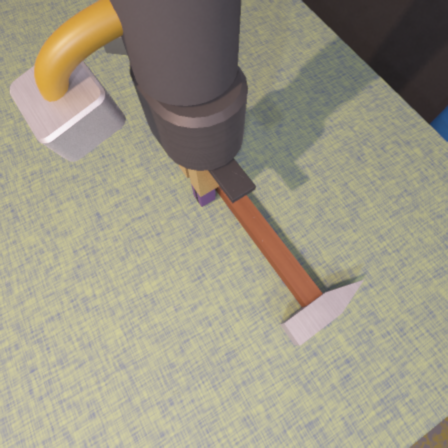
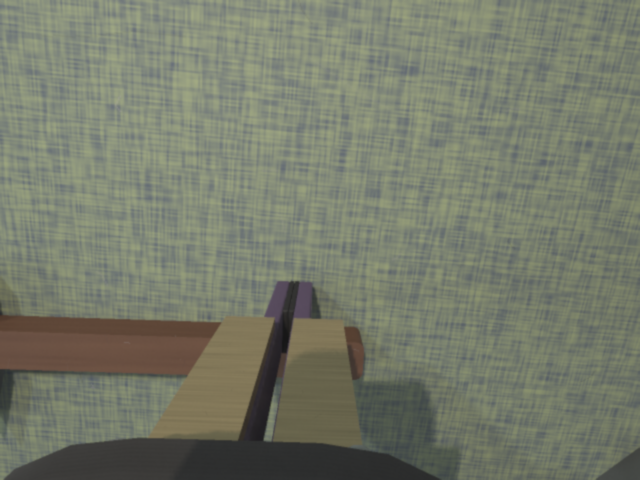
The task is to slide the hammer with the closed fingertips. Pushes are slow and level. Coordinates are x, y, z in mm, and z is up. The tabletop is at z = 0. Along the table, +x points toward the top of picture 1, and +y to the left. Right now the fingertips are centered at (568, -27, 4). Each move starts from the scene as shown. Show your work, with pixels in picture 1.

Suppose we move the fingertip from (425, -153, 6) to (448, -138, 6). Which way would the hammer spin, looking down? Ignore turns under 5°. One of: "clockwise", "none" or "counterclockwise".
Center of mass: (309, 300)
Path: (336, 337) to (317, 311)
Looking along the push, its line passes 1 mm right of the center of mass.
That leaves almost no lever to turn it.
Answer: none

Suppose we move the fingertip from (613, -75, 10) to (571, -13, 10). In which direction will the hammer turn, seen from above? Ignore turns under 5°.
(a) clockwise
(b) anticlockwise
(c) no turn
Center of mass: (309, 300)
Path: (247, 160) to (191, 193)
Looking along the push, its line passes 159 mm right of the center of mass.
Pushing on the right turns it counterclockwise.
Answer: b

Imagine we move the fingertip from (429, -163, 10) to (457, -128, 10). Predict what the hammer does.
Center of mass: (309, 300)
Path: (349, 333) to (308, 300)
Looking along the push, its line passes 1 mm left of the center of mass.
That leaves almost no lever to turn it.
Answer: It slides along with almost no turn.

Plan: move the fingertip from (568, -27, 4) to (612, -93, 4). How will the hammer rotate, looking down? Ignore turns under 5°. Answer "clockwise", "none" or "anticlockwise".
Center of mass: (309, 300)
Path: (204, 197) to (262, 163)
Looking along the push, its line passes 149 mm left of the center of mass.
Pushing on the left turns it clockwise.
Answer: clockwise

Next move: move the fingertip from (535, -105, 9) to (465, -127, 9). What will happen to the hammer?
Center of mass: (309, 300)
Path: (277, 224) to (305, 292)
Looking along the push, its line passes 1 mm right of the center of mass.
The fingertip meets that side 74° from head-on, so it slides along it, and the force ends up right of the center of mass.
That turns it counterclockwise.
Answer: It slides, and turns counterclockwise by about 30° (seen from above).

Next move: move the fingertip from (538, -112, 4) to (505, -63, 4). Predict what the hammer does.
Center of mass: (309, 300)
Path: (283, 223) to (238, 253)
Looking along the push, its line passes 77 mm right of the center of mass.
Pushing on the right turns it counterclockwise.
Answer: It slides, and turns counterclockwise by about 35° (seen from above).
